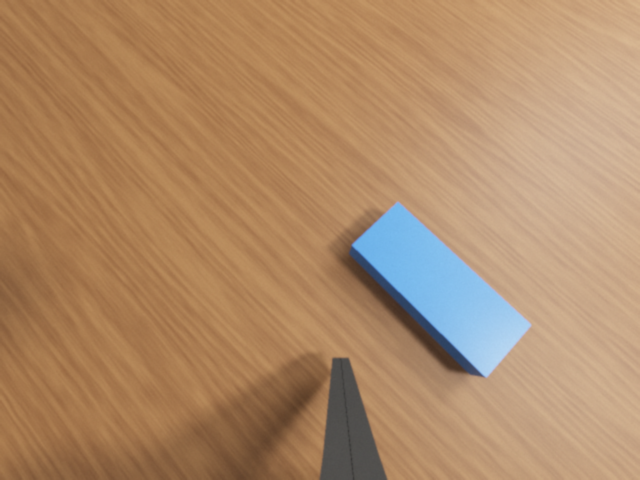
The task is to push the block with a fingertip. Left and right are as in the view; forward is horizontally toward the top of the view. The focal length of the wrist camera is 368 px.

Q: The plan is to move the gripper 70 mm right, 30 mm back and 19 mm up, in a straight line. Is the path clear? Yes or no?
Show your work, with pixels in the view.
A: Path of the gripper's tip: [340, 366] to [560, 465]
Height above the table: 11 mm to 29 mm
Nothing is in the way.
Answer: Yes

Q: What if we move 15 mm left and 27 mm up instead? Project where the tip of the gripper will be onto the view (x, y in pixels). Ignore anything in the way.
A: [298, 369]

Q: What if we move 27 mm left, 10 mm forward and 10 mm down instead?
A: [274, 340]

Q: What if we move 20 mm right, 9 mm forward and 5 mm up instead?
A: [392, 342]
